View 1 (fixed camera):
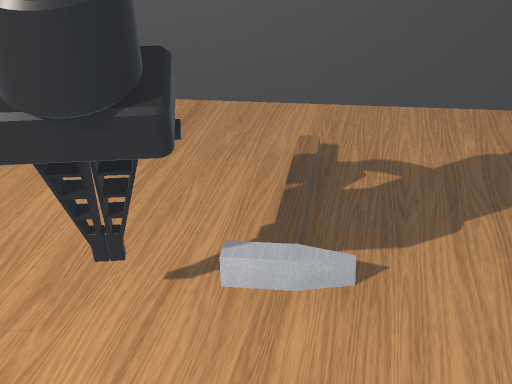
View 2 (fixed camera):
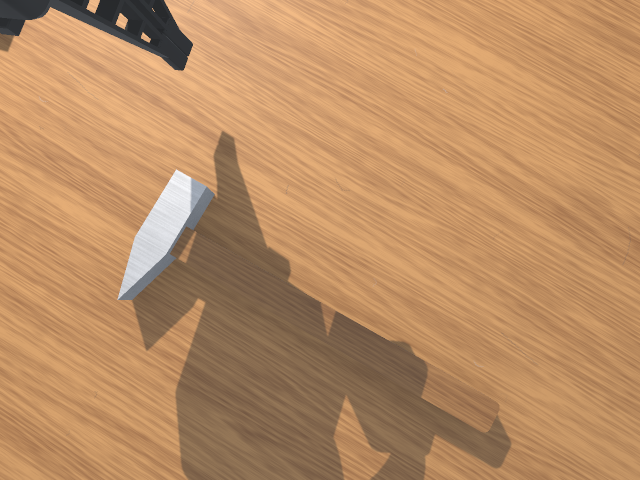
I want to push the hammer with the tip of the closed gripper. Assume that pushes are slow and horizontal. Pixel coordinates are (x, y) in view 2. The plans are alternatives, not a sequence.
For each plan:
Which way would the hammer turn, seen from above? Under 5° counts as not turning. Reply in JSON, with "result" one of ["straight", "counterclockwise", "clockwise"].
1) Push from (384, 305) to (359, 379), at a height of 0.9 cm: {"result": "clockwise"}
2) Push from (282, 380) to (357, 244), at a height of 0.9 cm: {"result": "counterclockwise"}
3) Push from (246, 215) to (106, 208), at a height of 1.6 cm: {"result": "counterclockwise"}
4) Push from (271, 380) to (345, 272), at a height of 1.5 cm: {"result": "counterclockwise"}
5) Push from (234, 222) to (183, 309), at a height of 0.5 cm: {"result": "clockwise"}
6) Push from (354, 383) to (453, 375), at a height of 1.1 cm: {"result": "counterclockwise"}
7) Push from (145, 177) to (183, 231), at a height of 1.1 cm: {"result": "straight"}
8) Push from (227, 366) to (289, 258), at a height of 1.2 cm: {"result": "counterclockwise"}
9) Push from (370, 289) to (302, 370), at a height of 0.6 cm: {"result": "clockwise"}
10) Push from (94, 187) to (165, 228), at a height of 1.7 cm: {"result": "straight"}
